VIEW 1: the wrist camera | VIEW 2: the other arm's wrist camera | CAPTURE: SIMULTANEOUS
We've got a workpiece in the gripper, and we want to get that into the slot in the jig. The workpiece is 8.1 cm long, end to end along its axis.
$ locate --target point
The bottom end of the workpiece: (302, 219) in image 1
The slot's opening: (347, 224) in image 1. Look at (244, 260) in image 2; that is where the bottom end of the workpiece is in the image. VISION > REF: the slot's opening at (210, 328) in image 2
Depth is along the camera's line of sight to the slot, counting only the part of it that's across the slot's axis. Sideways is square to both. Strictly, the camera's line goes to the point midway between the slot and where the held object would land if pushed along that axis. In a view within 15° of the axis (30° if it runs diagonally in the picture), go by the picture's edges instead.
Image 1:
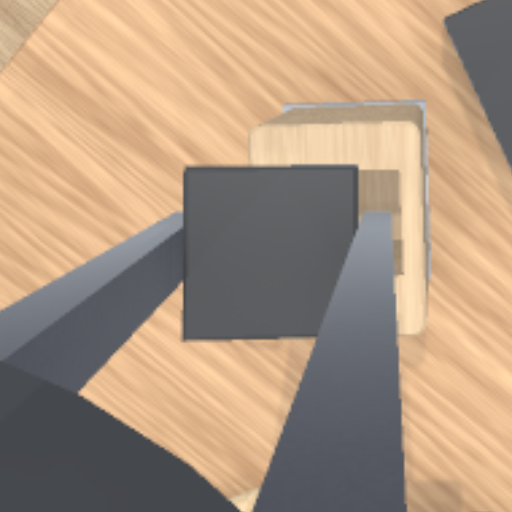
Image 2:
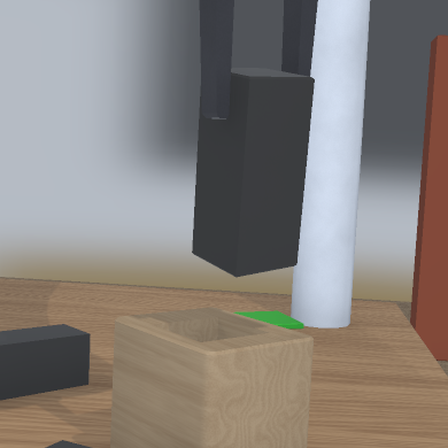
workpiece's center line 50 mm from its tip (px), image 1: (286, 236)
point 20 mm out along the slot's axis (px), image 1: (339, 240)
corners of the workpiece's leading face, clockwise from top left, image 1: (250, 168), (354, 167), (354, 271), (249, 273)
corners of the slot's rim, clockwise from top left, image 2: (151, 324), (218, 317), (269, 332), (200, 342)
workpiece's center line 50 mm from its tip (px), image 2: (252, 147)
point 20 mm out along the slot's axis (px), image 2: (212, 284)
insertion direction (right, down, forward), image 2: [-0.06, 0.99, 0.10]
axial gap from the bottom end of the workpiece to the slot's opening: 0.031 m
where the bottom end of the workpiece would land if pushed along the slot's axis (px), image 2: (240, 331)
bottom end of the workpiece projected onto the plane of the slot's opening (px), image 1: (319, 196)
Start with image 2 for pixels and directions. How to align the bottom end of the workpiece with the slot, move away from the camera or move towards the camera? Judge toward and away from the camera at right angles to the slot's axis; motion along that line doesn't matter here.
away
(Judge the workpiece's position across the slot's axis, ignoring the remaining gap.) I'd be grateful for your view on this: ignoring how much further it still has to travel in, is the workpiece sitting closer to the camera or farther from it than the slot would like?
closer
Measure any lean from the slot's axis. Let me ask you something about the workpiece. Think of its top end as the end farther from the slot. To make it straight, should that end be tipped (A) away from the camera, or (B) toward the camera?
A
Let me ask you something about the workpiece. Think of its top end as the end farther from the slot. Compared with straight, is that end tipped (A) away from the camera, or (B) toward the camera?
B
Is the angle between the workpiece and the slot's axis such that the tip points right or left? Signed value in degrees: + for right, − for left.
-1
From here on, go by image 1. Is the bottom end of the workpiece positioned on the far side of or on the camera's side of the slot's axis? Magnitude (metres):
camera's side, 0.003 m
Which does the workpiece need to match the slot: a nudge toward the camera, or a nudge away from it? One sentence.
It needs a nudge away from the camera.
